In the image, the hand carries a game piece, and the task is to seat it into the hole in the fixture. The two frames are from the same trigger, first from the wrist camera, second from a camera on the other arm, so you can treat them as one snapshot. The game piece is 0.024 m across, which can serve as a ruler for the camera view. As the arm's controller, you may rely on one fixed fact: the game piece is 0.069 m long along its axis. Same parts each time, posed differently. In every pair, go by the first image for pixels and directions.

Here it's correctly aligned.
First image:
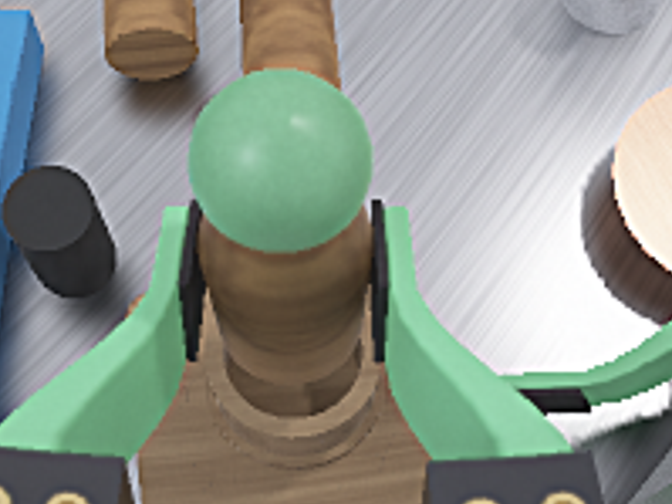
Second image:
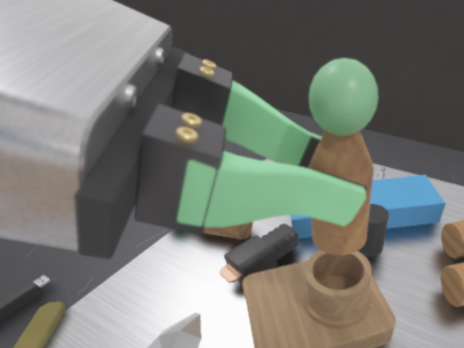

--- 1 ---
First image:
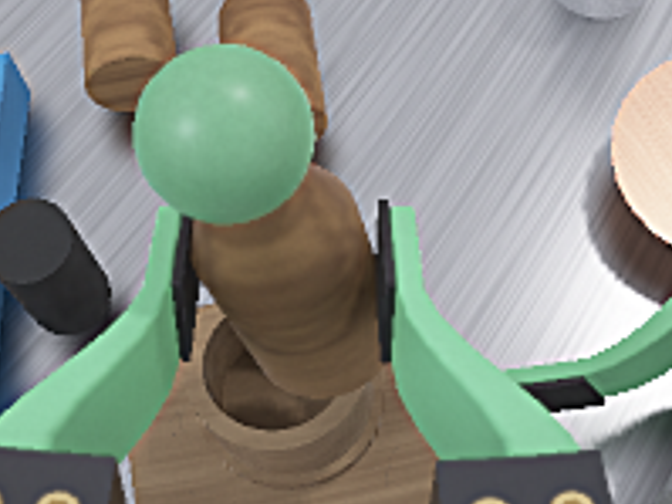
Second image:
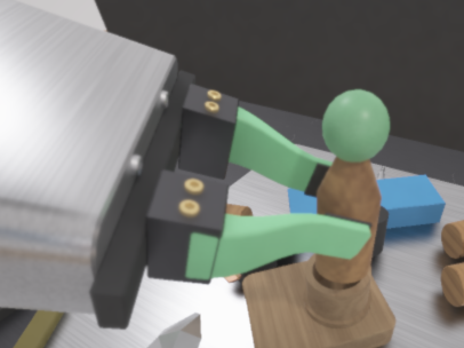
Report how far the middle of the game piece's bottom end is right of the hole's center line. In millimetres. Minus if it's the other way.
10.0
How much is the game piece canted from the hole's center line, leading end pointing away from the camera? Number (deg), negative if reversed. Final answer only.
-5
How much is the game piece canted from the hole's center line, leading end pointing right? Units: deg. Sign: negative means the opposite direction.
5

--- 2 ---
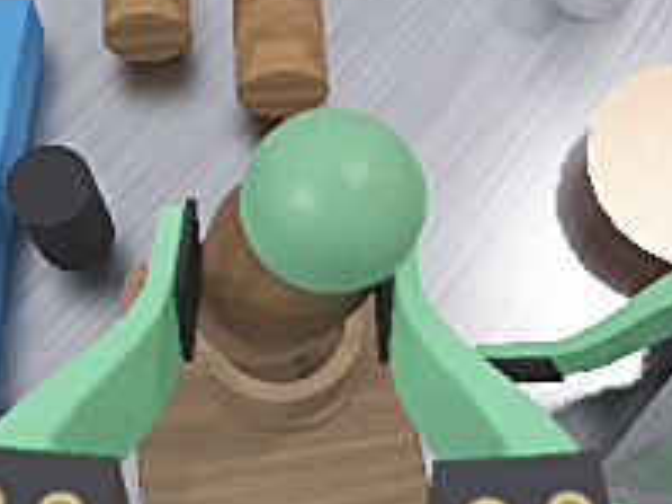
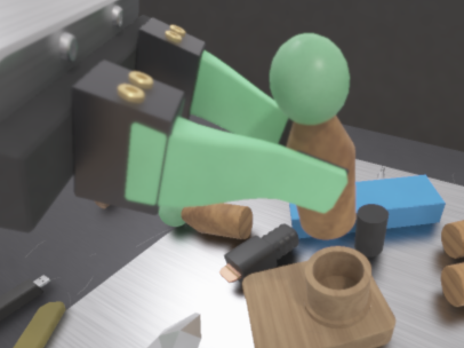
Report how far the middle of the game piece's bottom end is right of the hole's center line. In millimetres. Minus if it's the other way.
-3.1
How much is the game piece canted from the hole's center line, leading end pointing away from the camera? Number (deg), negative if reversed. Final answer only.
8
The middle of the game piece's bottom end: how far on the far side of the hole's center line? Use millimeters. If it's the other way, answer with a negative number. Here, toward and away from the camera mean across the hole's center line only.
-4.2
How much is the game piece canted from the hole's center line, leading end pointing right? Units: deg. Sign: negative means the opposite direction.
-10

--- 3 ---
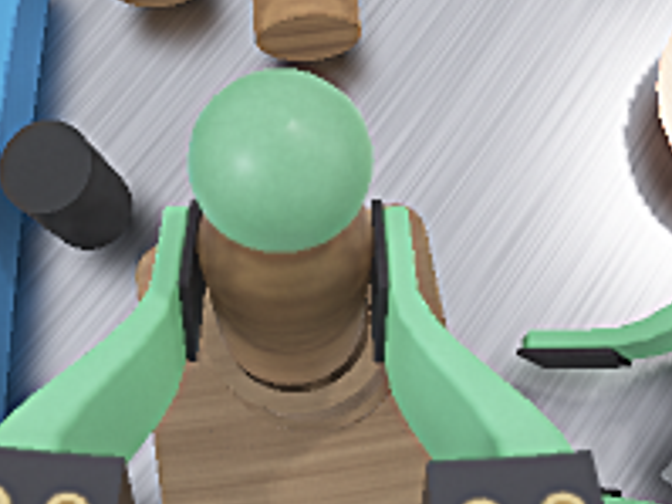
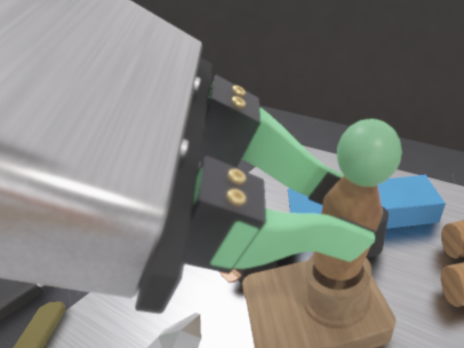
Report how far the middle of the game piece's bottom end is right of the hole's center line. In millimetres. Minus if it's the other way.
0.0
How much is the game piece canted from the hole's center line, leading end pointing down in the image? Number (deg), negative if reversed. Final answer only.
8
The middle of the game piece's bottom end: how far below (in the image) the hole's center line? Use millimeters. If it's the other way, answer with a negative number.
0.6
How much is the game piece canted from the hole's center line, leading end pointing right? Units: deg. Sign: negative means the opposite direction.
-7

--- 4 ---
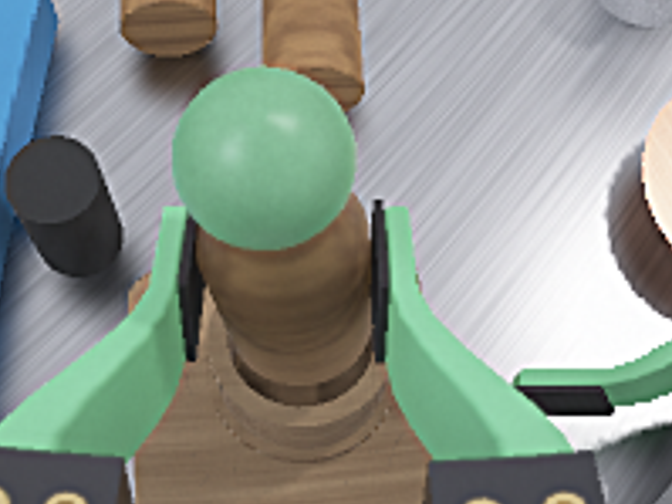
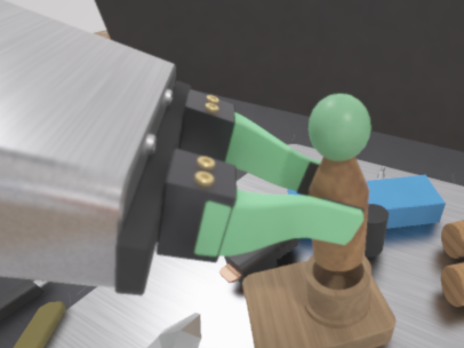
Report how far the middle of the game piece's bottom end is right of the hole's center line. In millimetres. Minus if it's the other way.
0.0
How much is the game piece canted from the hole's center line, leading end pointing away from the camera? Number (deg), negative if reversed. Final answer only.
0
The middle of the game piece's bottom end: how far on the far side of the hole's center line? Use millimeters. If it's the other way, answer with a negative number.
0.0
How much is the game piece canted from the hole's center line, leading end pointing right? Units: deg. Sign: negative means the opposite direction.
4

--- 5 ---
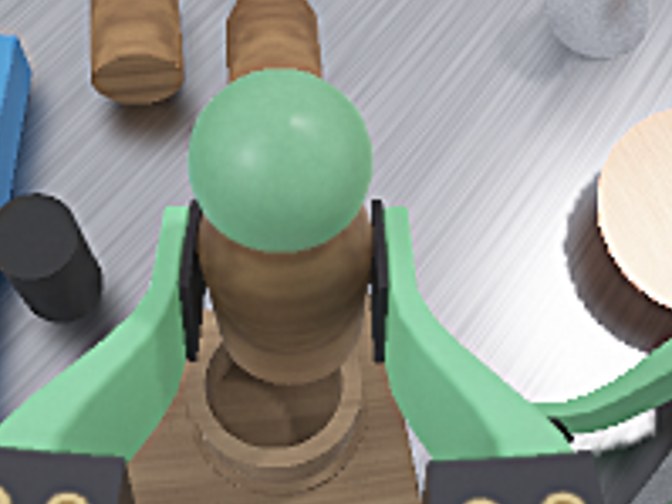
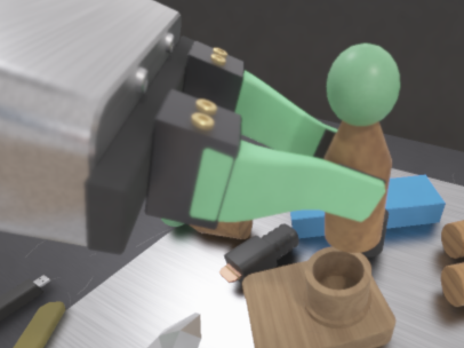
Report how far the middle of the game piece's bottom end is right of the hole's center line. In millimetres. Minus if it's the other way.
4.2
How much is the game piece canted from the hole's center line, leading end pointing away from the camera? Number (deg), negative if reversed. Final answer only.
0
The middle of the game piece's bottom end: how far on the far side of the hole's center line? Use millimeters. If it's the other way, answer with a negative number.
4.6
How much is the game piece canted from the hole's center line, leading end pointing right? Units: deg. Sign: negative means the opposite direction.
0
